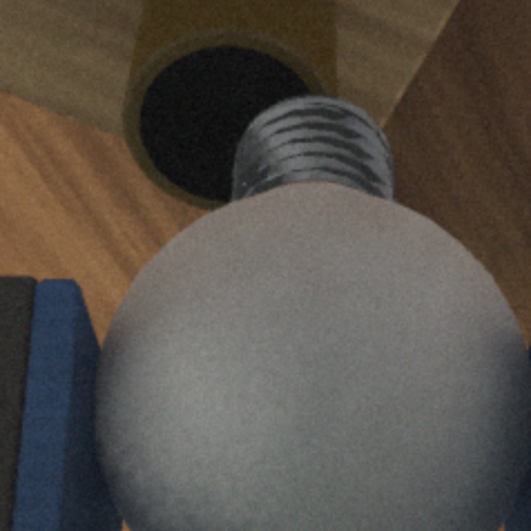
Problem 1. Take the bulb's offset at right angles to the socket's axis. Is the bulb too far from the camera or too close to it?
Too far from the camera, by 2.3 mm.

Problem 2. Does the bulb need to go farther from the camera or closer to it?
Closer to the camera, by 2.3 mm.

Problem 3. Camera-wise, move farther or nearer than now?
Nearer

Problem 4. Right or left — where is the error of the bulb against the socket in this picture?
Right

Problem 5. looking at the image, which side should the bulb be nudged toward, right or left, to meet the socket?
left

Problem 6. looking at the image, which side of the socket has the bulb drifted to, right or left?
right
